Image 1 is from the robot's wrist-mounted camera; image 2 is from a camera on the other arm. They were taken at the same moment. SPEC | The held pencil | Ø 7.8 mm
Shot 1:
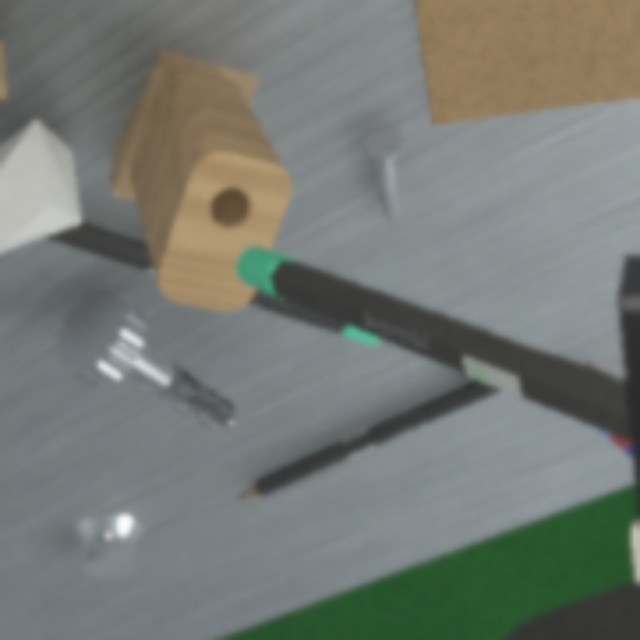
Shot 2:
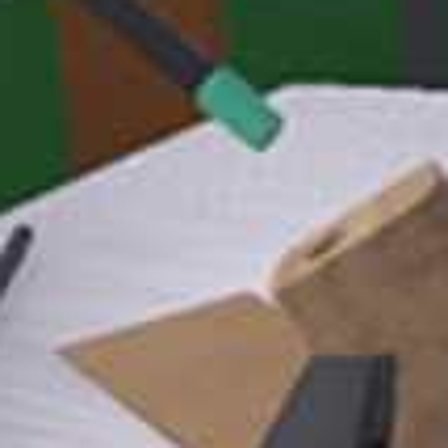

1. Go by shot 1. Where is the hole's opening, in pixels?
[229, 208]
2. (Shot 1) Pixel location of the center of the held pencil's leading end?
[251, 264]
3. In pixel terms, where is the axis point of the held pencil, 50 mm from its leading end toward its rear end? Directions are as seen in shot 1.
[394, 319]
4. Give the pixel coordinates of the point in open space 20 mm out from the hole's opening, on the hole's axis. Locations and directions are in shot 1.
[247, 249]
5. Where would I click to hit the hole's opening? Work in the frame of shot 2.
[324, 244]
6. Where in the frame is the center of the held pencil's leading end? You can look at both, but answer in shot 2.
[274, 138]
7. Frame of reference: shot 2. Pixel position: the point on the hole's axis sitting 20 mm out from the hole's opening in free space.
[255, 148]
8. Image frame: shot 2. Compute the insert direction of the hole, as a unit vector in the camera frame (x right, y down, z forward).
[0.56, 0.77, 0.31]
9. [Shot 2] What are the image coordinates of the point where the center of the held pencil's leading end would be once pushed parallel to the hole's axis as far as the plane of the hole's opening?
[340, 230]
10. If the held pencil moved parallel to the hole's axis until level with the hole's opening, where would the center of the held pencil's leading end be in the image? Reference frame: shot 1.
[233, 223]
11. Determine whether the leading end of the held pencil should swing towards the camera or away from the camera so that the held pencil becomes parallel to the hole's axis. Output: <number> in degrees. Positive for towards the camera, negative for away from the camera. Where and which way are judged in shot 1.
6.1
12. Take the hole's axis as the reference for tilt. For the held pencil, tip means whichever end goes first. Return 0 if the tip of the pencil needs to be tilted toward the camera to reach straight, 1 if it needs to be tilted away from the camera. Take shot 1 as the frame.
0
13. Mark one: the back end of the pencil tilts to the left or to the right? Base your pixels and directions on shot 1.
right
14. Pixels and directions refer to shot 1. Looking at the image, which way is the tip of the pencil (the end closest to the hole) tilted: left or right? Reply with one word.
left
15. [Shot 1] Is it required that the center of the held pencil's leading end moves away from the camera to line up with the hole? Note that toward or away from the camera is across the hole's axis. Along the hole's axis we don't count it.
No
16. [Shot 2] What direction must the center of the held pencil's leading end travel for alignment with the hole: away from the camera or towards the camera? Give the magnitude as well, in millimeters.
Towards, 1.1 mm
